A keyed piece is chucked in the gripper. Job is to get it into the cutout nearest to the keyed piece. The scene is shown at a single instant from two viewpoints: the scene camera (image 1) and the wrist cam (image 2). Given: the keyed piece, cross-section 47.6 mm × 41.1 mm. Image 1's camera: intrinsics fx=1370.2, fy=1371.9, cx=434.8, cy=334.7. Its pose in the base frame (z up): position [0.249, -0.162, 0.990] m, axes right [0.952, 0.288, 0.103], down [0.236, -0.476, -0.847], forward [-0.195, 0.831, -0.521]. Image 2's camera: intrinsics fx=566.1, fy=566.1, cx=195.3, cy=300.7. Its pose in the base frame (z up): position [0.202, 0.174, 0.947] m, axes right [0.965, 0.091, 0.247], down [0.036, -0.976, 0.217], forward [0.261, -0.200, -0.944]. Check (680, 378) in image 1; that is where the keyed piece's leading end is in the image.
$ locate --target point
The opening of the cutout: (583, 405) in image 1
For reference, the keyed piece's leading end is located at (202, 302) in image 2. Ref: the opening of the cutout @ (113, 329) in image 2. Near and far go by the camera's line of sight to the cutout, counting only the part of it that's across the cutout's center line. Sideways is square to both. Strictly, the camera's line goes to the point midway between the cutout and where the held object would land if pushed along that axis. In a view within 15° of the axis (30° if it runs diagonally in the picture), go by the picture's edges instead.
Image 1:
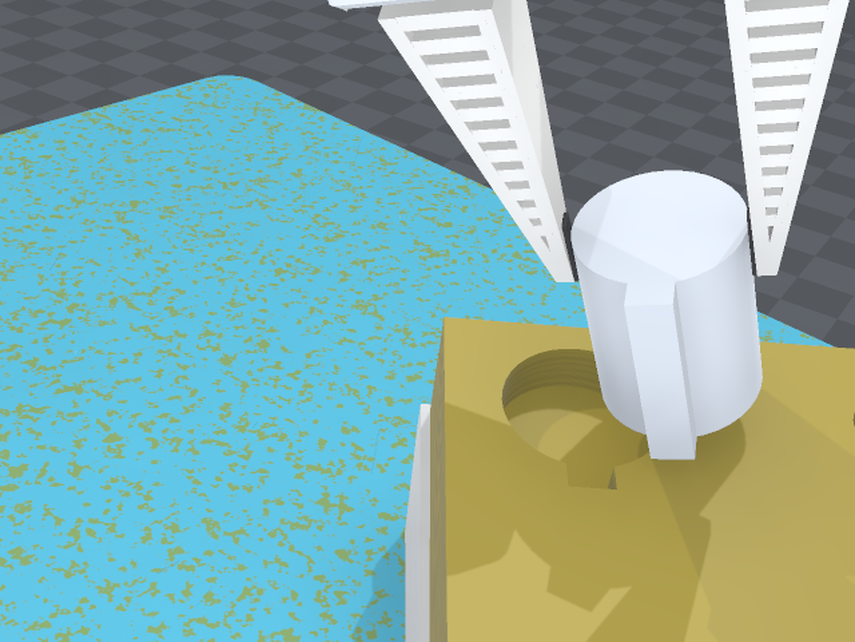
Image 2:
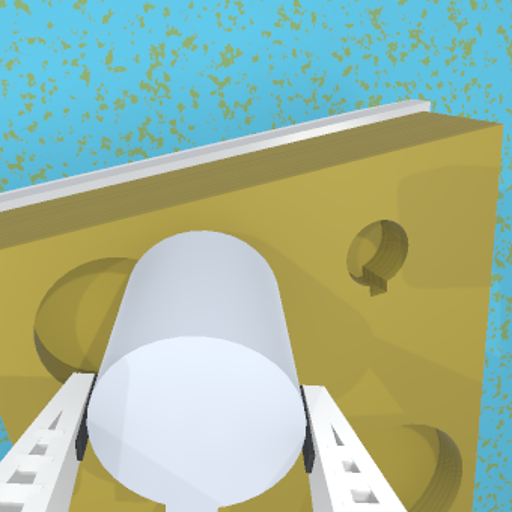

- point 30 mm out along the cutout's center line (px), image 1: (605, 319)
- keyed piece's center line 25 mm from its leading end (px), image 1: (670, 308)
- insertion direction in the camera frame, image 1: [-0.11, 0.73, 0.68]
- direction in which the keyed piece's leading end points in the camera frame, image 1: [0.22, 0.71, 0.66]
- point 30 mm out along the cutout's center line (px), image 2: (133, 387)
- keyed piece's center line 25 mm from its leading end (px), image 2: (199, 353)
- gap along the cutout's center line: 7.8 mm
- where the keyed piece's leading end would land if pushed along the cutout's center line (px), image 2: (194, 291)
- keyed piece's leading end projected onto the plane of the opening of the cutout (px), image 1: (673, 399)
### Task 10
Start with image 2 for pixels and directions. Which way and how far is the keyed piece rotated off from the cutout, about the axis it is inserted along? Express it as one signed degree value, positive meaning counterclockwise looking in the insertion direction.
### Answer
-12°
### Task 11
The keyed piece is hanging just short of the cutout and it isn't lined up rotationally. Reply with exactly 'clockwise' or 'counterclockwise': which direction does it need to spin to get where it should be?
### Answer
counterclockwise
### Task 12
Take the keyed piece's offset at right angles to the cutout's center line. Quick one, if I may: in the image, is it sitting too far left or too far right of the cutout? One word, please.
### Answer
right
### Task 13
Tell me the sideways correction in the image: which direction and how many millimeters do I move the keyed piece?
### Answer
Left, 24.7 mm
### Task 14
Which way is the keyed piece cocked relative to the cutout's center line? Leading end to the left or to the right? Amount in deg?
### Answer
18 degrees right
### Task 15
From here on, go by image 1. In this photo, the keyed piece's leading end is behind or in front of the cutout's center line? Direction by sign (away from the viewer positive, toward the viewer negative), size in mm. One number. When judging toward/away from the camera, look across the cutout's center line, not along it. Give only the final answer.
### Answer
11.6
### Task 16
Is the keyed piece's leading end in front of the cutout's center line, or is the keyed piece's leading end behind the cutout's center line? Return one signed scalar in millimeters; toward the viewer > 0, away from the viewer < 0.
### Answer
-11.6
